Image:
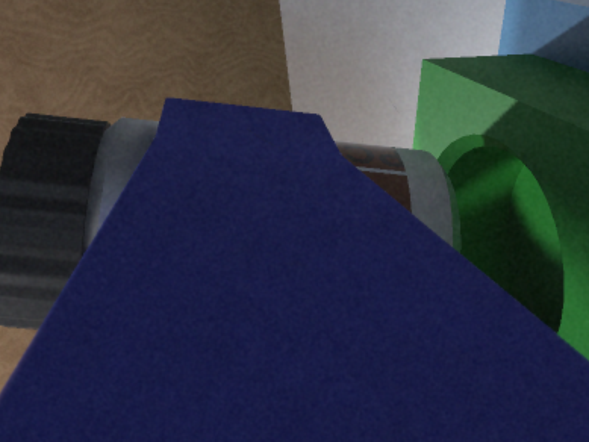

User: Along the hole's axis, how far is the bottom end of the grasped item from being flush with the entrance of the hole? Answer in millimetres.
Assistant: 9 mm
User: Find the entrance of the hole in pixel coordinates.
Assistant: (480, 256)
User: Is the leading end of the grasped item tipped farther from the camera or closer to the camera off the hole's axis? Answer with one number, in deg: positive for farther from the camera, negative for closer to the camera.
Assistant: -7
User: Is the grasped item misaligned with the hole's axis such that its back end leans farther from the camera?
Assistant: yes
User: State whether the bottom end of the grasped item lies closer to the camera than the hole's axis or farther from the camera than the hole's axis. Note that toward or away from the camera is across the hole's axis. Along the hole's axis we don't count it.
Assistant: farther
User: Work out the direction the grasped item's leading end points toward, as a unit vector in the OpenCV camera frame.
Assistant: [0.99, 0.10, 0.08]
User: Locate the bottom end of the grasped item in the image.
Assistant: (422, 258)
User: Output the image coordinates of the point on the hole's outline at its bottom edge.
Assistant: (498, 368)
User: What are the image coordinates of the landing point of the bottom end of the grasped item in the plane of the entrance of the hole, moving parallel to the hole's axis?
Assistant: (475, 251)
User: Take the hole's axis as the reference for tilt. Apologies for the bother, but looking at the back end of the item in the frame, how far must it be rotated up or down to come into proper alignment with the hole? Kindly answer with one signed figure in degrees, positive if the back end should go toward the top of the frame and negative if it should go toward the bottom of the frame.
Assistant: -12°
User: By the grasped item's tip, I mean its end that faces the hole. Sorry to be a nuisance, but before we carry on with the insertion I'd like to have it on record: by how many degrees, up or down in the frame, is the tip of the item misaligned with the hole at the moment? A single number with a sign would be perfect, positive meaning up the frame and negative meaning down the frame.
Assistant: -12°
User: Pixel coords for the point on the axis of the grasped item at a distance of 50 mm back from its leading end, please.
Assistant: (108, 227)
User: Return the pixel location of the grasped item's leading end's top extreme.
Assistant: (427, 166)
